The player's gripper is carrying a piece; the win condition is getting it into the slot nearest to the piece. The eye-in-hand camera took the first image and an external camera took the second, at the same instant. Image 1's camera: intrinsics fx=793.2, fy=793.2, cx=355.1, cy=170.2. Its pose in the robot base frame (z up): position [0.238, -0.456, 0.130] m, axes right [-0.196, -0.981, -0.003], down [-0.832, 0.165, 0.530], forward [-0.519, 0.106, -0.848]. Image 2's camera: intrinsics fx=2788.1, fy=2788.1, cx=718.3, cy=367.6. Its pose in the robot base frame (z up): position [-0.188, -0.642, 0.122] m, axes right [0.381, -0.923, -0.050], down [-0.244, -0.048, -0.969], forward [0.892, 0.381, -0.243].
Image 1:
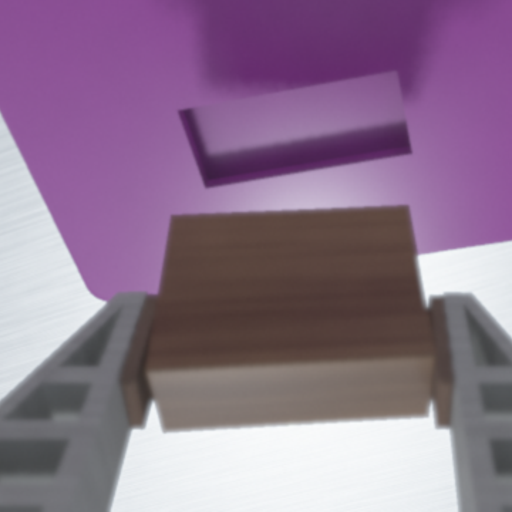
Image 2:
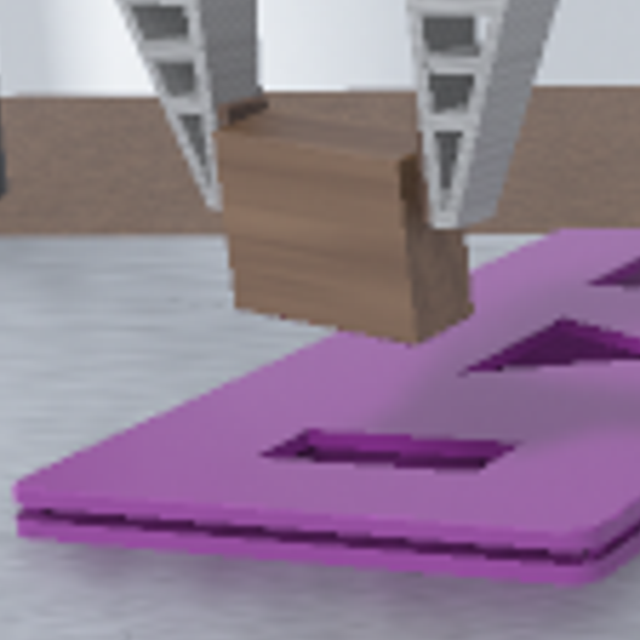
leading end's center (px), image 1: [293, 240]
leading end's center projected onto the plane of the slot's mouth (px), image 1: [301, 162]
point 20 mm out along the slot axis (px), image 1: [288, 195]

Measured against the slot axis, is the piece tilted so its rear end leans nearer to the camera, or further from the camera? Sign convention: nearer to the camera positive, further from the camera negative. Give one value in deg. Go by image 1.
-6

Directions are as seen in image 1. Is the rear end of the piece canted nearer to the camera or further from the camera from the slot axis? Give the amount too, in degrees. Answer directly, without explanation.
further, 6°

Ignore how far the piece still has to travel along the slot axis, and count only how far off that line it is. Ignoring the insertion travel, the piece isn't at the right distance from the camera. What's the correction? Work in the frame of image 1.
Bring it closer to the camera.

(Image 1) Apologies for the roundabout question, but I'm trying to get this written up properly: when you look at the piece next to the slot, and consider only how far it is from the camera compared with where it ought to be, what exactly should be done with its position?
Move it closer to the camera

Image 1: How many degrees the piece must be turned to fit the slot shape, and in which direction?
11° counterclockwise

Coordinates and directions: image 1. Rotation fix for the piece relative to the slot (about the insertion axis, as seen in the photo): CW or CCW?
CCW

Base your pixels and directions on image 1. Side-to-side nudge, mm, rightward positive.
-1.6 mm

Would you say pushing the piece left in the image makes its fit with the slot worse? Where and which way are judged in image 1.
No
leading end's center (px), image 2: [353, 313]
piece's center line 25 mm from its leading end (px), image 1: [294, 374]
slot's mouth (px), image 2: [389, 450]
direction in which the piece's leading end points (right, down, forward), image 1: [-0.07, -0.63, 0.77]
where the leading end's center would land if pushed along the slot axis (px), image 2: [366, 461]
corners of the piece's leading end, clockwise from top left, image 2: [235, 310], [294, 281], [474, 316], [417, 347]

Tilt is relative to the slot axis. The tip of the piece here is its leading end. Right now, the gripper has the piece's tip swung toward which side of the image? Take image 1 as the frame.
Left

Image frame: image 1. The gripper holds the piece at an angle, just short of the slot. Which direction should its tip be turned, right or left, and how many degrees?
Right, 5 degrees
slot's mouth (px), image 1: [296, 132]
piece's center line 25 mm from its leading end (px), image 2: [335, 155]
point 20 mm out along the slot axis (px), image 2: [378, 324]
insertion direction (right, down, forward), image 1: [0.00, -0.53, 0.85]
